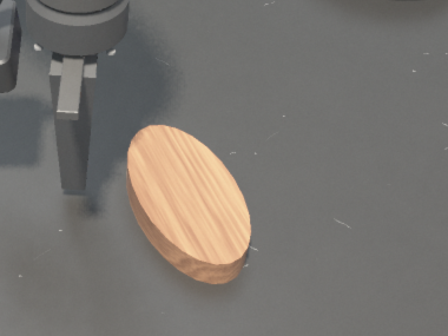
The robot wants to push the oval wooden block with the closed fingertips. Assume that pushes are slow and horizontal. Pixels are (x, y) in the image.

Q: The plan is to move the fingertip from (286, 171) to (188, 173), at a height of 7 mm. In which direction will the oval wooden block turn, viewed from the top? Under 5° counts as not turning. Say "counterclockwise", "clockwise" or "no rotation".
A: counterclockwise
